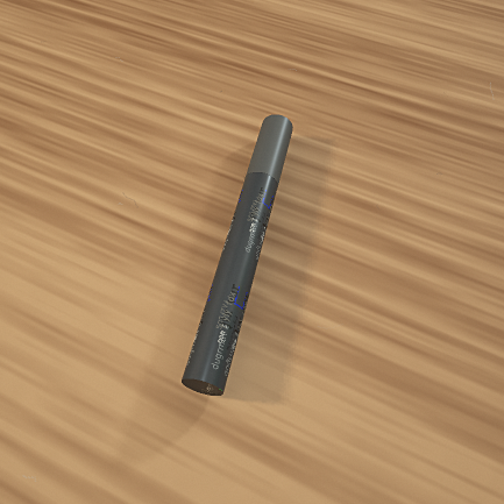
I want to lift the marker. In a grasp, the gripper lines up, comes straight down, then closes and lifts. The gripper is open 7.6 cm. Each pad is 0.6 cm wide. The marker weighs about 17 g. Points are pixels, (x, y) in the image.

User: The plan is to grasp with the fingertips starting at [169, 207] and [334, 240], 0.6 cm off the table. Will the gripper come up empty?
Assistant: No.
